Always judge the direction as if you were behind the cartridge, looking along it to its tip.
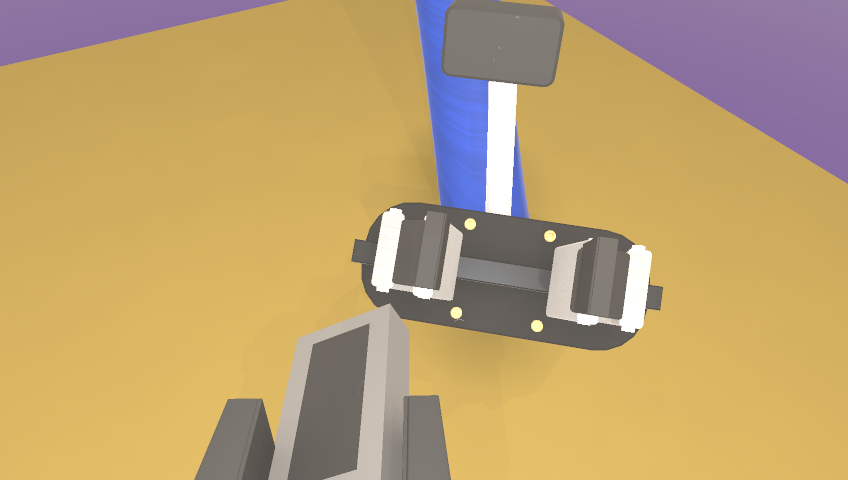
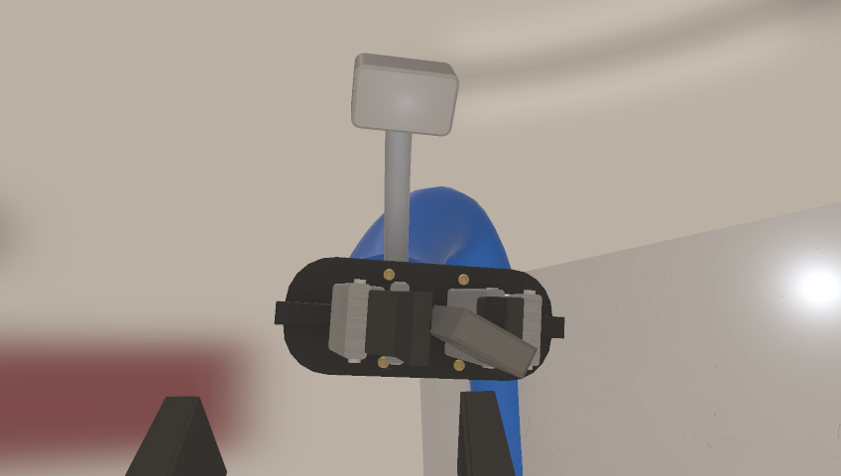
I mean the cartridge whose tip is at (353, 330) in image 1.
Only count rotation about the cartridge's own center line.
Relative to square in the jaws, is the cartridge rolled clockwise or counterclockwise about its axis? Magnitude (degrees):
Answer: Counterclockwise, 25 degrees
